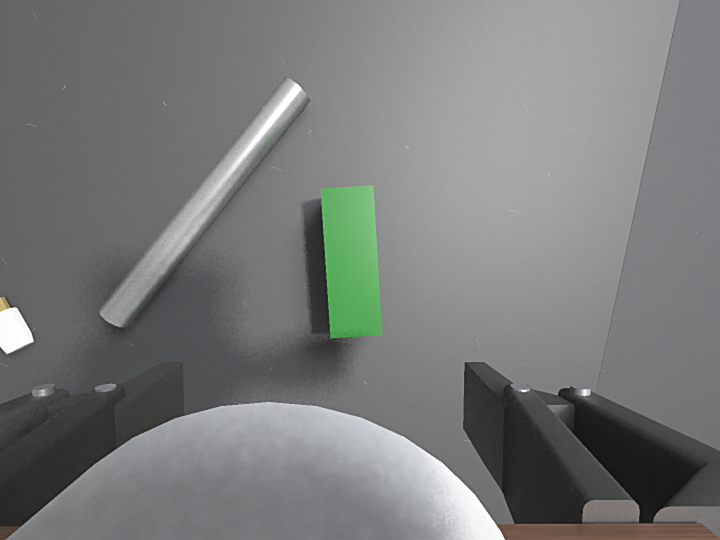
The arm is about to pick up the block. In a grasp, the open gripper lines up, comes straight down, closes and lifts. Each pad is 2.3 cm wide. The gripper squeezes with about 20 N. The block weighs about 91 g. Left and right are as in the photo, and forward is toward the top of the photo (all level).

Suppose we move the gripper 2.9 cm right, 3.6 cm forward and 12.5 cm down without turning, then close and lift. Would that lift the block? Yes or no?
Yes
